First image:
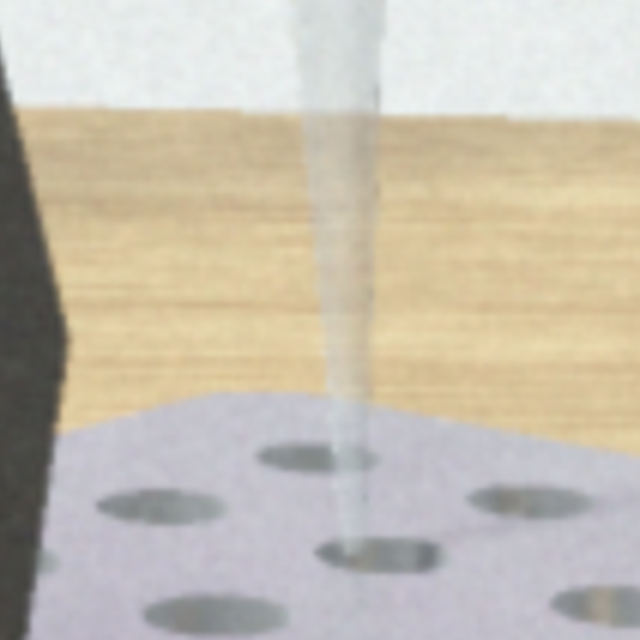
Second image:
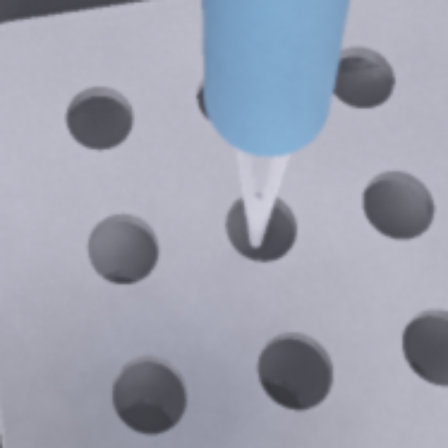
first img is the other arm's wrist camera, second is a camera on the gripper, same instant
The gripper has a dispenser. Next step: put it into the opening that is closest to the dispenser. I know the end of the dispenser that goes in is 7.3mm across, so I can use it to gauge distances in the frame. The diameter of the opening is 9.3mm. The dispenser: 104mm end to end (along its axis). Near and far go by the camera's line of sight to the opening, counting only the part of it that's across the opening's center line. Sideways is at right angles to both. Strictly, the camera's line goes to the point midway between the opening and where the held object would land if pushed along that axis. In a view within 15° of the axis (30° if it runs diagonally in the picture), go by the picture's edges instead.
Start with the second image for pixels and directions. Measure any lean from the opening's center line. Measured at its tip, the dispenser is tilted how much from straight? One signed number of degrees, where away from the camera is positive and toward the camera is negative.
+2°
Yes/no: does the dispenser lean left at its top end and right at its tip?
yes
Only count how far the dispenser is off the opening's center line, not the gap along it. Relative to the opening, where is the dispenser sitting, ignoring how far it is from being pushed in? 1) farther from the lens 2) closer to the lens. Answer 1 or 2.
2
